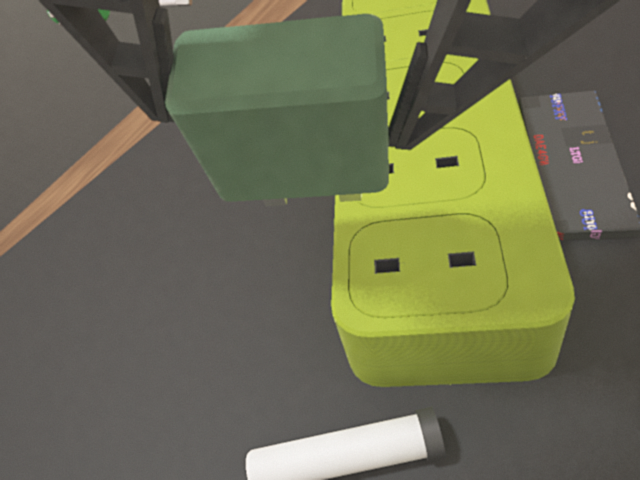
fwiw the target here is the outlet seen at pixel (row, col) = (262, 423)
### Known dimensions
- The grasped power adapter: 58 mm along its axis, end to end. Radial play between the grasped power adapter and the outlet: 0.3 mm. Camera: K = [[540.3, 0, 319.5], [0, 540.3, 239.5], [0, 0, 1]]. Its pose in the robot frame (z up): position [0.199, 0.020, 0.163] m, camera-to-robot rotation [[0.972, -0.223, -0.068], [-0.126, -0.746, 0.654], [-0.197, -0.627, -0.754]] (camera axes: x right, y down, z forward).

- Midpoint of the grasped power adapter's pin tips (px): (313, 198)
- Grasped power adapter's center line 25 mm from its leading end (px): (299, 150)
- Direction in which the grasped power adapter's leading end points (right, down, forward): [0.13, 0.42, 0.90]
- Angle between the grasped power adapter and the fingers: 16°
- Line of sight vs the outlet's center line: 37°
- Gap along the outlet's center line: 19.9 mm
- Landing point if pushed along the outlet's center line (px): (326, 240)
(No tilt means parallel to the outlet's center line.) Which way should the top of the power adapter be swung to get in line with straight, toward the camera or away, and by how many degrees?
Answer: Away from the camera, 15°
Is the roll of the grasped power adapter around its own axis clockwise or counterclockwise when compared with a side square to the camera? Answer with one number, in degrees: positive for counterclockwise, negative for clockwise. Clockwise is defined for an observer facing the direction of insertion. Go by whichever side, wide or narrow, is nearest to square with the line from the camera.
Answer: -14
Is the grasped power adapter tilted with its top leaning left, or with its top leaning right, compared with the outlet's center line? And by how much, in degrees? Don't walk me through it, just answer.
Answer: 2° right
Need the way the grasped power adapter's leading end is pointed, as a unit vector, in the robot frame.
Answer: [-0.03, 0.26, -0.96]
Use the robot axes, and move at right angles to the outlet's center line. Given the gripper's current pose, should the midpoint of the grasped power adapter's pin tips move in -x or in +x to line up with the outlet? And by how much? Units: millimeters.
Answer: 27.6 mm +x
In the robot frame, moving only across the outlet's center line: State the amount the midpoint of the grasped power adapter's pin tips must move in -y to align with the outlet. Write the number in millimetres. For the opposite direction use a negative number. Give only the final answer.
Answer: 17.0
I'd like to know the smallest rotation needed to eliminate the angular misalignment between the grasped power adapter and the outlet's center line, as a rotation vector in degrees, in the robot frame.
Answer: [-15, -2, 0]
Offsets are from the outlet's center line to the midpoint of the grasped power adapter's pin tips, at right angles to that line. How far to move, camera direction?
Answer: 16.0 mm toward the camera.
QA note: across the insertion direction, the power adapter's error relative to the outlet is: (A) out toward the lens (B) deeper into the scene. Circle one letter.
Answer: B
